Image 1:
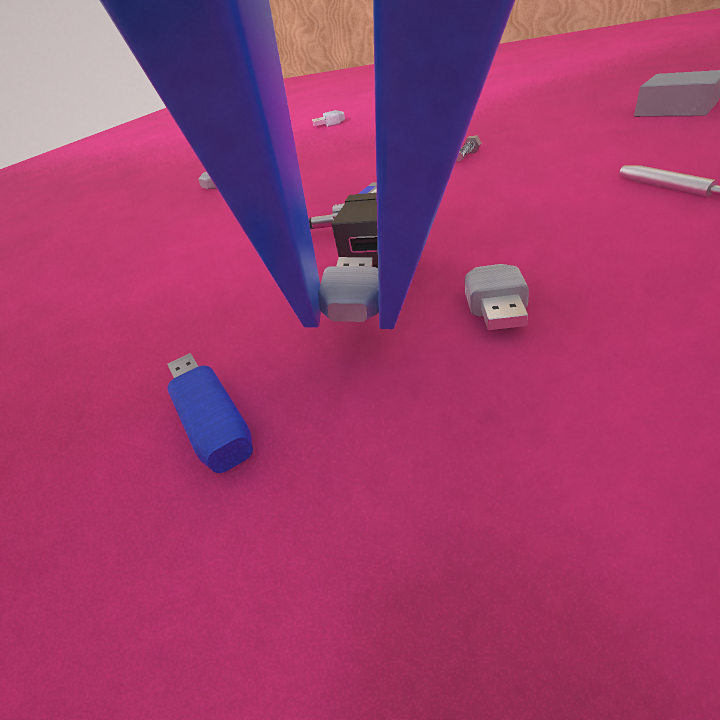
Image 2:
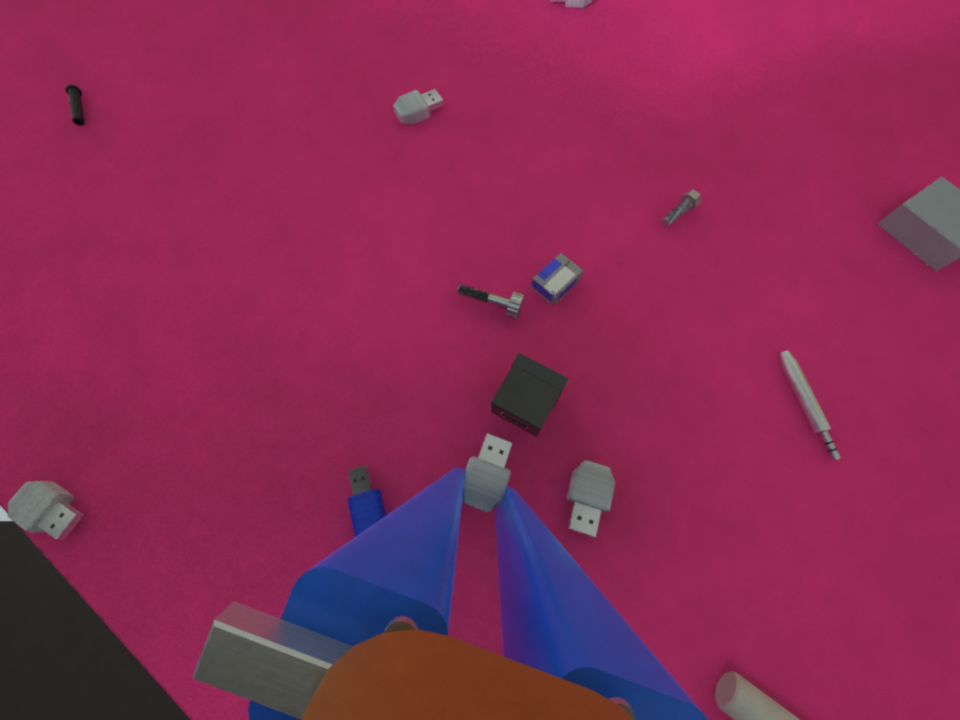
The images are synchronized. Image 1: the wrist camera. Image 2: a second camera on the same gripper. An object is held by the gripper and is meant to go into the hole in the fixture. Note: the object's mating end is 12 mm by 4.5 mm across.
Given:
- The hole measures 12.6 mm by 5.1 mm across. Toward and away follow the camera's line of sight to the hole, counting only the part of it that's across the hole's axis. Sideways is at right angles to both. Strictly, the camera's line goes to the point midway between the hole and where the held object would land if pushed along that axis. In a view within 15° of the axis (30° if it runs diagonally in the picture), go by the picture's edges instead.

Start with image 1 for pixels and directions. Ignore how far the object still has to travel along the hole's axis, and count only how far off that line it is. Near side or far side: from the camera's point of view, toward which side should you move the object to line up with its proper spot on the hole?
Near side
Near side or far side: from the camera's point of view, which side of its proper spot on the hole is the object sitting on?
Far side
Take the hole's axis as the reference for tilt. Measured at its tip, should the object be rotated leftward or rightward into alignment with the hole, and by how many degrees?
Rightward, 8°
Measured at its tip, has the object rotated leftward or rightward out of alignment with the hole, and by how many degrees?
Leftward, 8°
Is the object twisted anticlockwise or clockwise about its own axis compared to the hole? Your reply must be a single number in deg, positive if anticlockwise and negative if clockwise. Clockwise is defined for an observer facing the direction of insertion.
-8
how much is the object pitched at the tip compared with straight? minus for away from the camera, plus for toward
-6°
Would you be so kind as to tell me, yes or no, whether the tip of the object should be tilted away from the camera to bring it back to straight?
No
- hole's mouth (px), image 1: (367, 244)
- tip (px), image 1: (355, 262)
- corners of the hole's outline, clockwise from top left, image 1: (349, 238), (383, 236), (385, 249), (352, 251)
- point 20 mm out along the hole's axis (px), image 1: (353, 271)
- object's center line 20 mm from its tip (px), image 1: (350, 292)
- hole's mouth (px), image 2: (514, 420)
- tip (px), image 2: (499, 438)
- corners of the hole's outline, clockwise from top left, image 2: (502, 412), (527, 426), (526, 428), (502, 415)
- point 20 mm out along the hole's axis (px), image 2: (492, 459)
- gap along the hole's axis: 10.2 mm
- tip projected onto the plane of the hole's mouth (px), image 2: (509, 419)
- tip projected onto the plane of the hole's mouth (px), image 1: (362, 249)
